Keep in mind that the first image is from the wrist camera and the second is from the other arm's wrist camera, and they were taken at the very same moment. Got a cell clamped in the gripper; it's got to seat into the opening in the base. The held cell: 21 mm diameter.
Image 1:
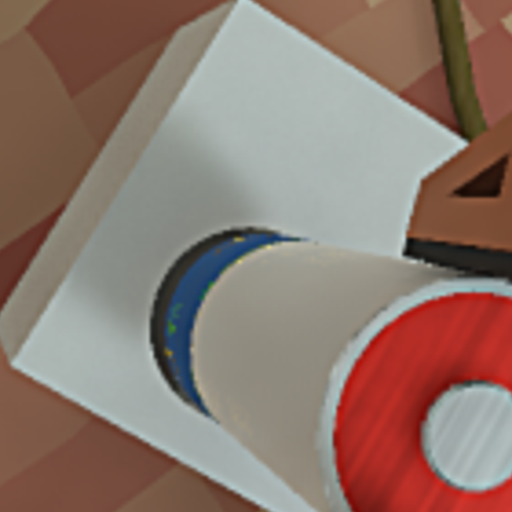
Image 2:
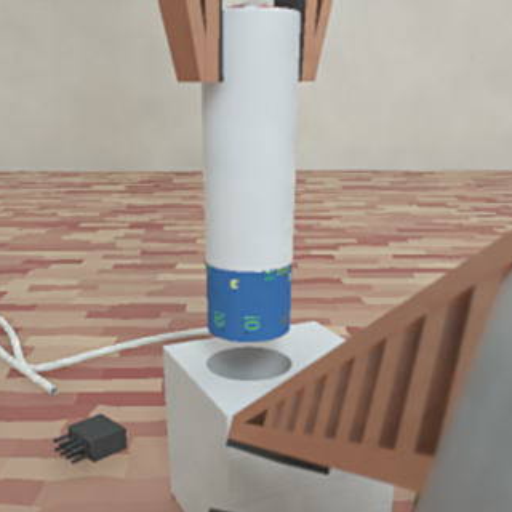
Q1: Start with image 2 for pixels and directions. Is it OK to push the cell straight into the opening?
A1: Yes. It's lined up and straight, so push it straight in.
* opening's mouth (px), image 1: (248, 325)
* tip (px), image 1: (261, 330)
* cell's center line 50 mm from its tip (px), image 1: (389, 393)
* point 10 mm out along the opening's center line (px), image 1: (266, 334)
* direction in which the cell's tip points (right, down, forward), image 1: [-0.30, 0.00, 0.95]
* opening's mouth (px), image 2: (249, 362)
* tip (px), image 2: (248, 328)
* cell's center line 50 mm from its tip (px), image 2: (249, 115)
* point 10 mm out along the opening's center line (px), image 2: (249, 326)
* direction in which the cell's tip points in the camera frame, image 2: [0.00, 0.90, 0.43]
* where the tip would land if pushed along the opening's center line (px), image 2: (248, 362)
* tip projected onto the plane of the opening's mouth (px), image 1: (245, 322)
